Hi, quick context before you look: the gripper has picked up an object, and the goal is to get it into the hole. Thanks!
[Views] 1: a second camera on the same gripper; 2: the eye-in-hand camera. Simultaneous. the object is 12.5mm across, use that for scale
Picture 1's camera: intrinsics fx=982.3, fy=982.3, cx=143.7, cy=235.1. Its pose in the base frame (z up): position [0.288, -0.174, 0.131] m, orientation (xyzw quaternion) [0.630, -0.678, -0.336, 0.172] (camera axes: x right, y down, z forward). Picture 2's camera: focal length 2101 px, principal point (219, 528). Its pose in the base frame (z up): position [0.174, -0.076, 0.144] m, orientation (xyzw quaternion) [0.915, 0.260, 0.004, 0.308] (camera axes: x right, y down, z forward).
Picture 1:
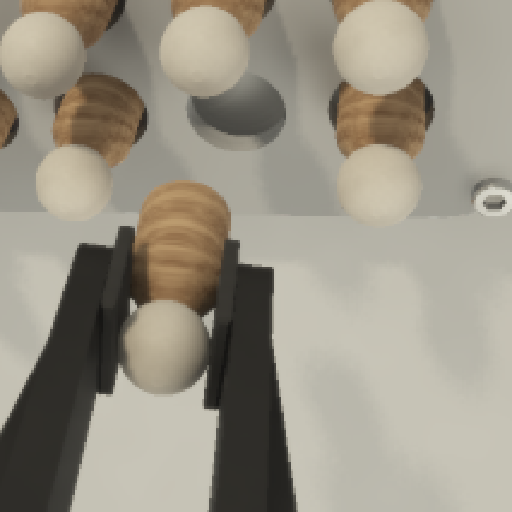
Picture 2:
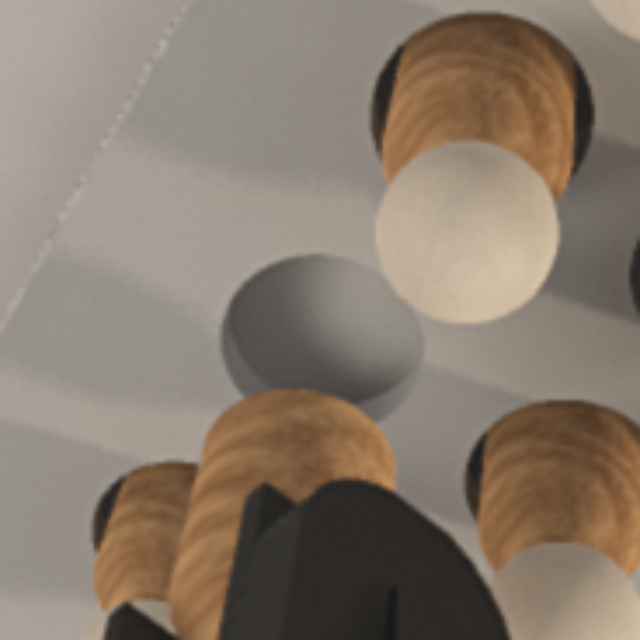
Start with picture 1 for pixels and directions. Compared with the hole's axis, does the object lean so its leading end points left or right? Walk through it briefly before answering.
Leading end at (186, 214)
30 mm back along its center line: (159, 375)
If it were straight, that would be at (145, 383)
The difference has a component of 11.9 px right
At about 8.62 px/mm, that's 11.9 / 8.62 = 1.4 mm
Its rear end leans asin(1.4 / 30) = 3° that way, so its leading end points left
=> Left
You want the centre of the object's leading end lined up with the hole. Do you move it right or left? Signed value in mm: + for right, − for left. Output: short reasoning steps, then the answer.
Leading end at (186, 214), hole at (235, 112)
Gap along the axis ≈ 22.6 mm
Pushed straight in, it lands at (209, 118)
Its miss has a component of 24.2 px left
Scale that way ≈ 6.5 px/mm
Offset = 24.2 / 6.5 = 3.7 mm
=> 3.7
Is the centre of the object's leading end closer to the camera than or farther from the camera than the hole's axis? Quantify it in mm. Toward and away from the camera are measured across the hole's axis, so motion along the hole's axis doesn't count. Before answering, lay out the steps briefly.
Picture 1: leading end at (186, 214), hole at (235, 112)
Picture 2: leading end at (298, 463), hole at (321, 346)
Let g be the gap along the axis, d the offset away from picture 1's camera, and s the offset to the right in picture 1
s ≈ -3.7 mm
In picture 1 it looks 15.1 mm out along the axis: 0.59 g + 0.81 d + 0.02 s = 15.1
In picture 2 it looks 7.6 mm out along the axis: 0.51 g - 0.5 d + 0.71 s = 7.6
Solving: g = 22.4 mm, d = 2.4 mm
=> 2.4 mm farther
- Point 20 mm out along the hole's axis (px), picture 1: (218, 196)
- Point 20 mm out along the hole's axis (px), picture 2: (287, 495)
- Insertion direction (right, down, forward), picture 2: [0.15, -0.57, 0.81]
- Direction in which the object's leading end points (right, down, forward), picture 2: [0.14, -0.63, 0.76]
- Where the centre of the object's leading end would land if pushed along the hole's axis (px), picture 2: (336, 296)
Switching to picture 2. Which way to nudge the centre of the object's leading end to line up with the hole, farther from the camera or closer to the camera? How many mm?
4.4 mm farther
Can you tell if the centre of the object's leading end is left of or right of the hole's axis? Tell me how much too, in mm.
0.3 mm right
